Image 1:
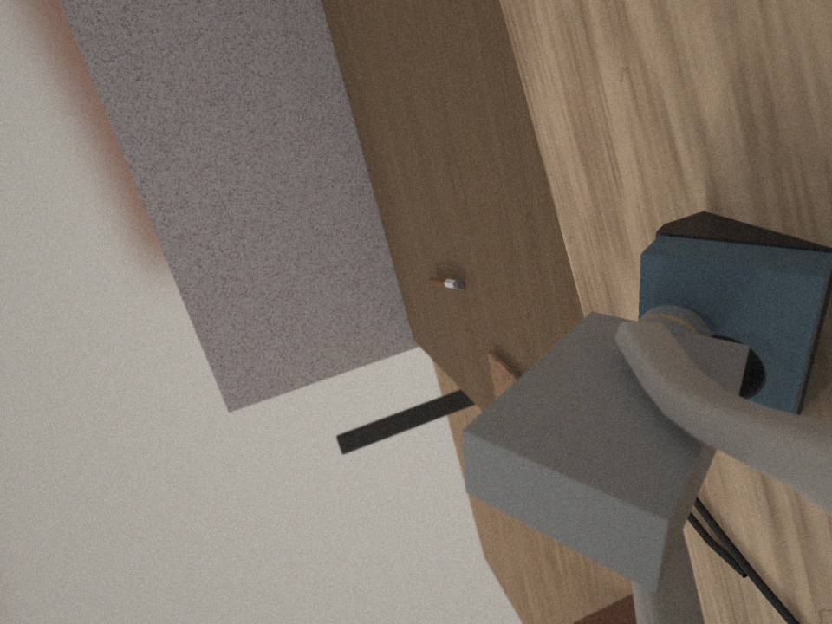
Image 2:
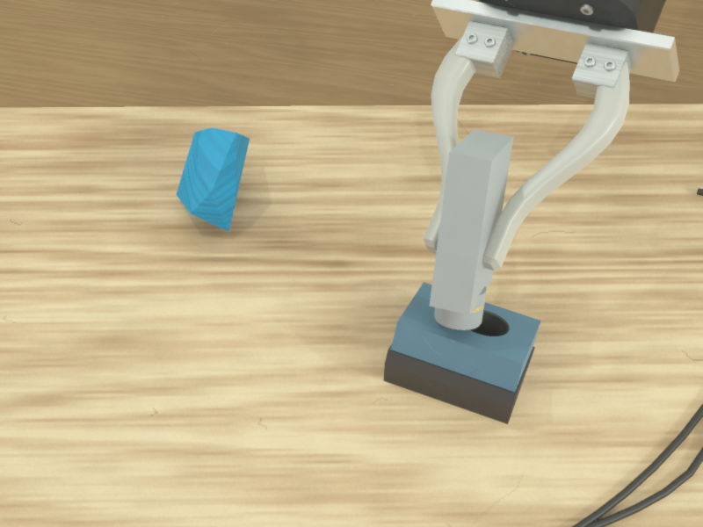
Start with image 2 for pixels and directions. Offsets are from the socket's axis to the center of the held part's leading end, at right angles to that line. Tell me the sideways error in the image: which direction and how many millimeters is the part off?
Left, 10 mm
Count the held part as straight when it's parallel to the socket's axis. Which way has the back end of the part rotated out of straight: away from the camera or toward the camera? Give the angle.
Away from the camera, 3°
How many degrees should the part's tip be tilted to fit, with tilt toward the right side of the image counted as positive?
-6°
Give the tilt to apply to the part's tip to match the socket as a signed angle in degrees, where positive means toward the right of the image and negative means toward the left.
-6°
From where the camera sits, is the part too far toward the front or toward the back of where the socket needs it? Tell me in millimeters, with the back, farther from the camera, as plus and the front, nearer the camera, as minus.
-10 mm
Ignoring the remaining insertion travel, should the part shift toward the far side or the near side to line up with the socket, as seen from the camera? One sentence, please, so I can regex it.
It should shift toward the far side.
